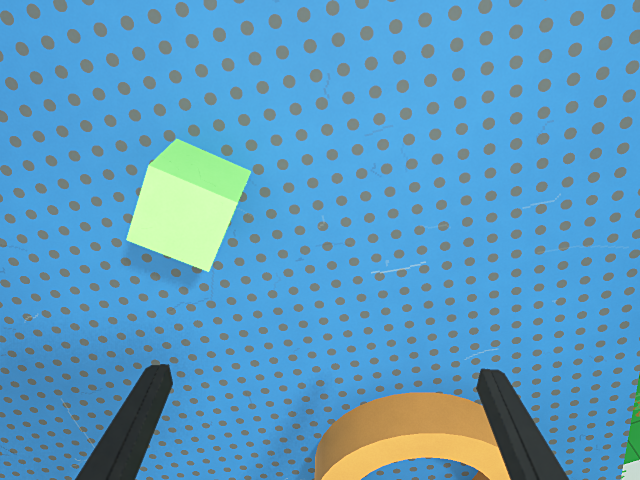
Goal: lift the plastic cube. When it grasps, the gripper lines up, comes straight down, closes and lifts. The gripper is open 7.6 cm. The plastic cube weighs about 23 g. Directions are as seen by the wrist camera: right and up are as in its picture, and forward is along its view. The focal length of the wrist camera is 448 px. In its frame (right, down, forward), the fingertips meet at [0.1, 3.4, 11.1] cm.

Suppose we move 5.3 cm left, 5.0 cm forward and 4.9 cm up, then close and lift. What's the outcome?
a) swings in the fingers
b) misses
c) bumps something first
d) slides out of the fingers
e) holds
e

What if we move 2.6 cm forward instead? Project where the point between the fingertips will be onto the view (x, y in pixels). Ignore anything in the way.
[323, 349]

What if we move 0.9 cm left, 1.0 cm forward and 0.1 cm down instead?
[290, 368]

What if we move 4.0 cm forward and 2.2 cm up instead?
[323, 275]

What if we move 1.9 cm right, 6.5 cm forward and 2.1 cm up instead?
[369, 271]
